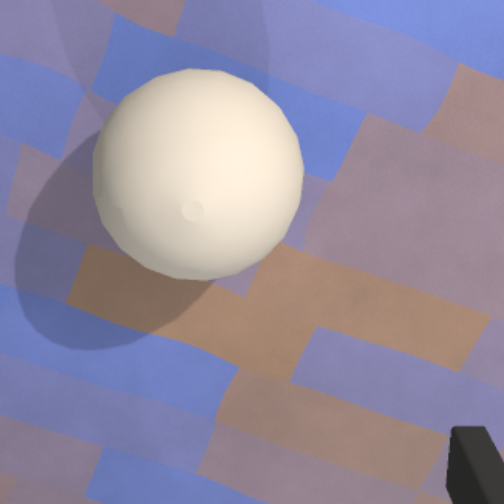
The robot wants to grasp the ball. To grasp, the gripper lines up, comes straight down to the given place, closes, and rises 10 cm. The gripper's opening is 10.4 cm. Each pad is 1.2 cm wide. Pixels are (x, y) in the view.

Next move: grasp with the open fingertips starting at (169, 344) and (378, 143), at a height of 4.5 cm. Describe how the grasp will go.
It slips out as the fingers close.
